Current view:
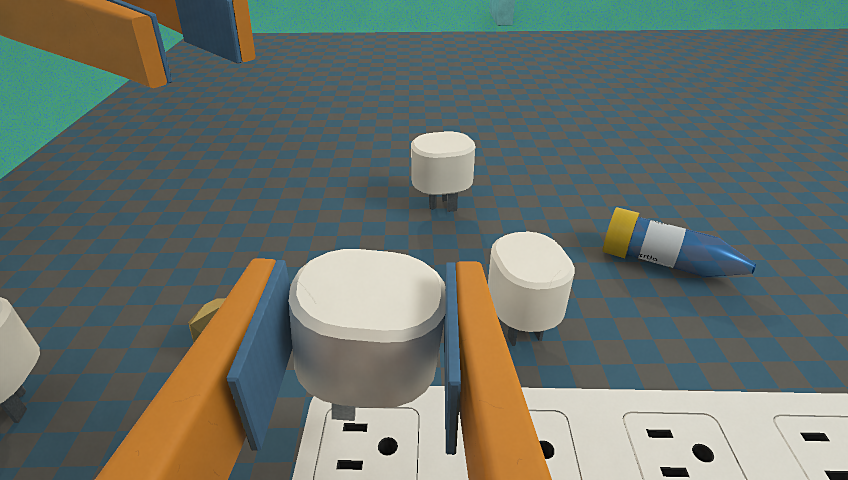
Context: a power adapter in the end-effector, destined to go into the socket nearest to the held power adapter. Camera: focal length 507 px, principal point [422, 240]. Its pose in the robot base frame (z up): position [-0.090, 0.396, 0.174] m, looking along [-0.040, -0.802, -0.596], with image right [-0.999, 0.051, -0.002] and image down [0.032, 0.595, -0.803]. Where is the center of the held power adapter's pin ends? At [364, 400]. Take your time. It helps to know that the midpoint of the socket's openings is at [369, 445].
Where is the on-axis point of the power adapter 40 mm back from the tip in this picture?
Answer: [369, 299]

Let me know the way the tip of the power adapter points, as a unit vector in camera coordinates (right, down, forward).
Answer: [-0.10, 0.80, 0.60]

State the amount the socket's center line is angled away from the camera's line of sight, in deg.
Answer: 32 degrees

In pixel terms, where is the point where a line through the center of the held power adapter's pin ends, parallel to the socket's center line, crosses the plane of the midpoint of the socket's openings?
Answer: [369, 443]

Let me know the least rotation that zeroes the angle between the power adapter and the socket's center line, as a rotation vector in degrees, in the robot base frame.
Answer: [1, 6, 0]

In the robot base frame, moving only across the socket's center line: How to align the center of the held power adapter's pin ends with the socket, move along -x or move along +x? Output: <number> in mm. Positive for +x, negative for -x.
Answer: 0.1

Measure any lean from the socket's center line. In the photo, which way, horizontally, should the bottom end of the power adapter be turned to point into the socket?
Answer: Right

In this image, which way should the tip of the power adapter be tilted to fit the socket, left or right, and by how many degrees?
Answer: Right, 6 degrees

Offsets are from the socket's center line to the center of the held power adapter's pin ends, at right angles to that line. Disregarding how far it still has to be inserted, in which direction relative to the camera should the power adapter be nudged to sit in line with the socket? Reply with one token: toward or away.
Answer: toward

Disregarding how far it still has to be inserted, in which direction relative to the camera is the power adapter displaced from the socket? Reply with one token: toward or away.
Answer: away

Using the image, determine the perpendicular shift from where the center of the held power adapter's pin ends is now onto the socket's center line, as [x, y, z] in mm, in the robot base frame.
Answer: [0.1, 0.9, 0.0]

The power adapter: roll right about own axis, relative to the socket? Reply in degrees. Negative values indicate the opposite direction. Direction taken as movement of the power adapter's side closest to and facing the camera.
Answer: 0
